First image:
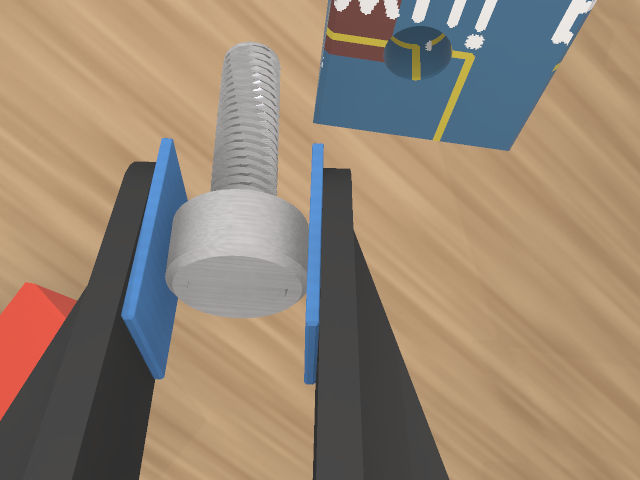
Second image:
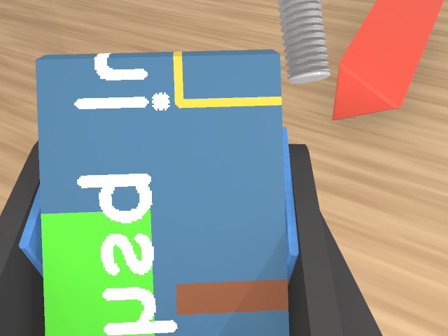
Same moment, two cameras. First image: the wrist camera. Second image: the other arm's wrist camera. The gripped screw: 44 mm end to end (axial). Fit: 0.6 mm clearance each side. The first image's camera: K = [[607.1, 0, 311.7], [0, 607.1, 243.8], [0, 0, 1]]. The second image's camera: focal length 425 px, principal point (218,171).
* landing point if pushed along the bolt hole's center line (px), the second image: (309,82)
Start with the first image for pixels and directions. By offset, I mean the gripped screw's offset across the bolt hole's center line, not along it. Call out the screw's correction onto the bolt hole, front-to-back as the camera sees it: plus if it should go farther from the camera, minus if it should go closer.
-5.2 mm
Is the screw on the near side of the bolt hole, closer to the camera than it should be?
No
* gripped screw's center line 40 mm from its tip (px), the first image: (239,263)
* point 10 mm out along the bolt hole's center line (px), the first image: (417,97)
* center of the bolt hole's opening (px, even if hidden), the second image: (189,79)
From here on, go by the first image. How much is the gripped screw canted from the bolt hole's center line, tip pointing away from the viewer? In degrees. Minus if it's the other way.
1
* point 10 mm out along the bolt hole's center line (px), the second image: (187,31)
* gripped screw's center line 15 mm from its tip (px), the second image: (300,13)
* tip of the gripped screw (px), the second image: (309,79)
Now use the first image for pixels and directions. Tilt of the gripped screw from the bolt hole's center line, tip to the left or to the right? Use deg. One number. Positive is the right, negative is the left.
-6
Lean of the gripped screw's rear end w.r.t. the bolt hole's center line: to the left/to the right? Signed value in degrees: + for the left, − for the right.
-6
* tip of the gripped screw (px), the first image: (251,63)
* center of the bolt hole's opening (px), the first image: (417,54)
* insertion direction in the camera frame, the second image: [0.03, 1.00, 0.01]
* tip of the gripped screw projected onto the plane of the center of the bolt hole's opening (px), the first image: (252,61)
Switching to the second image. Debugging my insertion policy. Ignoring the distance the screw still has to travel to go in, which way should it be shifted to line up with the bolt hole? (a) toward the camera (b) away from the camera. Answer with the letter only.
a
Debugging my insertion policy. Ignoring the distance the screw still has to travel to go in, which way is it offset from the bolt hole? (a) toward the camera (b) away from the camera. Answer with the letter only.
b
